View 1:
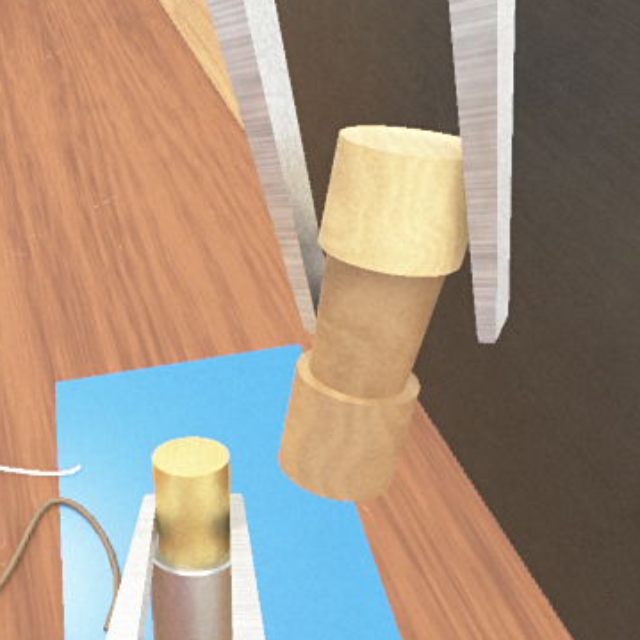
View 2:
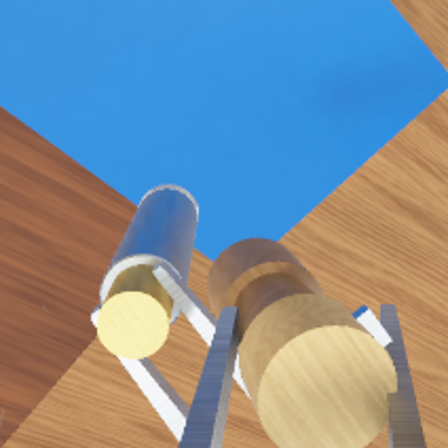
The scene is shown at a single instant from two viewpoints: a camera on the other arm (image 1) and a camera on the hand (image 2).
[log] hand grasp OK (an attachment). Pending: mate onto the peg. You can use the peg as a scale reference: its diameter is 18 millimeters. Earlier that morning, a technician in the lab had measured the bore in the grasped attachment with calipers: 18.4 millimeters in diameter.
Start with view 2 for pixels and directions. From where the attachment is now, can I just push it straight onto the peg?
No. Tilt the attachment's rear end 9.2° left, pivoting on its leading end. Shift the attachment 28.9 mm left and 15.1 mm away from the camera. Then slide it straight on.
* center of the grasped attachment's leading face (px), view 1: (333, 466)
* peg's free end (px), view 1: (190, 455)
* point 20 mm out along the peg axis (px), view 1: (187, 377)
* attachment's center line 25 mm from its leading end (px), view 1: (359, 365)
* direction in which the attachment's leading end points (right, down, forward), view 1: [-0.08, 0.85, 0.52]
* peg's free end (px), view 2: (132, 325)
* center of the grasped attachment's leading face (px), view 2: (254, 284)
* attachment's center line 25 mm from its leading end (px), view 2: (276, 316)
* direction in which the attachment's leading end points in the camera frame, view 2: [-0.24, -0.21, 0.95]
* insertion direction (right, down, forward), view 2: [-0.08, -0.22, 0.97]
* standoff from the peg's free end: 2.1 mm
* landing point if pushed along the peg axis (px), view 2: (254, 282)
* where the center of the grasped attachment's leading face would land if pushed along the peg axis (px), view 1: (333, 474)
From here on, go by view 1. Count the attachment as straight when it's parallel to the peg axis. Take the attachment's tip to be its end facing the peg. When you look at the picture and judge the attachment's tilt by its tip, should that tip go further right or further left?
The tip should go further right.
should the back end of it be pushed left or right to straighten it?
left
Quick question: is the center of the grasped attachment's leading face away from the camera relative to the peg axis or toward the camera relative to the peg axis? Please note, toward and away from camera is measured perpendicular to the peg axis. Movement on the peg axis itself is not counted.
toward
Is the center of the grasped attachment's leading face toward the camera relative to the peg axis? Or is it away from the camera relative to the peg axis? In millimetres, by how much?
7.0 mm toward
